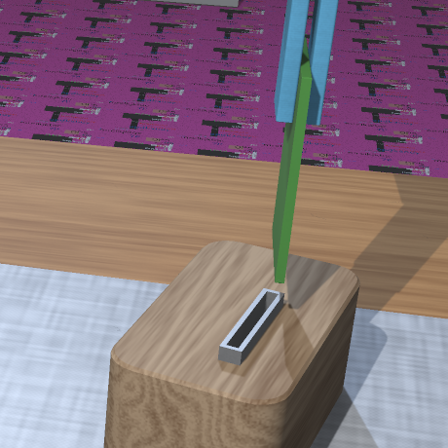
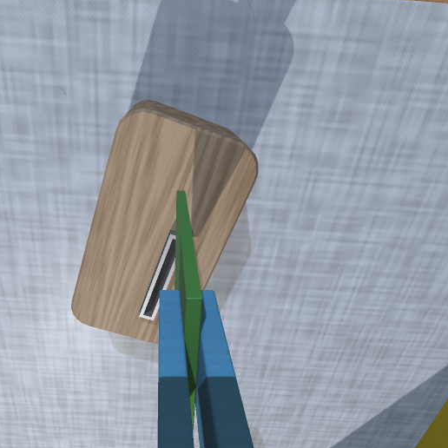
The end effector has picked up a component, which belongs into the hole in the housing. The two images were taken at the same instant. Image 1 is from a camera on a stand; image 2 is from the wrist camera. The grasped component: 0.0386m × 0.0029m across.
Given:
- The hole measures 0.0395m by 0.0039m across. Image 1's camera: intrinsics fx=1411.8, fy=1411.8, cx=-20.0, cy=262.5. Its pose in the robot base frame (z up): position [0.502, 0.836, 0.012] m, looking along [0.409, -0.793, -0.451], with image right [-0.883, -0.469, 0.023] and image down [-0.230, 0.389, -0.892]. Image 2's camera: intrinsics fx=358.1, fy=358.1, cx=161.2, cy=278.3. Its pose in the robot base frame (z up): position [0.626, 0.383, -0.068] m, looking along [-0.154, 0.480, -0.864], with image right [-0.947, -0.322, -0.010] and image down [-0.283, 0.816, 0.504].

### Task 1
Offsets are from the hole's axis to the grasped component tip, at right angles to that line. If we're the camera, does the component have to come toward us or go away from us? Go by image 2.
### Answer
away from us

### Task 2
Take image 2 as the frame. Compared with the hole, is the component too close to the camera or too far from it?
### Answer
Too close

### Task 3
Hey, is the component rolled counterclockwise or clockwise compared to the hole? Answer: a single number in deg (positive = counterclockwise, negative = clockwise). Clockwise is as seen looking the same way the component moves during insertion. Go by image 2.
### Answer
19

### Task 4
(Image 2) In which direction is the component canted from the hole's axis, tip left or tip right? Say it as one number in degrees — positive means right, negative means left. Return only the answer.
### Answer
0

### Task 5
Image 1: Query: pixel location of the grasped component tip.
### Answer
(277, 256)

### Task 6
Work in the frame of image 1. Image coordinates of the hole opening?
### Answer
(253, 318)

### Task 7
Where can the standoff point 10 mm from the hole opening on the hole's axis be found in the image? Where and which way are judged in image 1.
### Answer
(256, 290)

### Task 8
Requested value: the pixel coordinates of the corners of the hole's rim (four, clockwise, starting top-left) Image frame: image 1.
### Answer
(266, 291), (278, 294), (238, 348), (226, 344)

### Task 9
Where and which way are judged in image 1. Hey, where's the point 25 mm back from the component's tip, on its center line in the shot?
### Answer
(287, 184)

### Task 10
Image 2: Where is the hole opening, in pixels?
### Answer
(161, 280)

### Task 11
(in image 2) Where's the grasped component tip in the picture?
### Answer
(179, 242)

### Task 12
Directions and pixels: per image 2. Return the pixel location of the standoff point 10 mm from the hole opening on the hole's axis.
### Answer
(161, 293)

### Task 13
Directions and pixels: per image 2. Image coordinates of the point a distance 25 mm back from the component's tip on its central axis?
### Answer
(182, 276)

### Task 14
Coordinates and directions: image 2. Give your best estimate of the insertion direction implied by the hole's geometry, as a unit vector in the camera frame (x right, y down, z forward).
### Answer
[0.01, -0.50, 0.86]

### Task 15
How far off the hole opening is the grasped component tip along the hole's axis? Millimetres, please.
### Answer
11 mm

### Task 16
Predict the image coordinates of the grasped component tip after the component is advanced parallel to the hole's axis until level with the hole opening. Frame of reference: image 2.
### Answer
(178, 230)

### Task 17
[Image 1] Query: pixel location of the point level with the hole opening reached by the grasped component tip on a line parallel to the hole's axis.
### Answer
(273, 286)
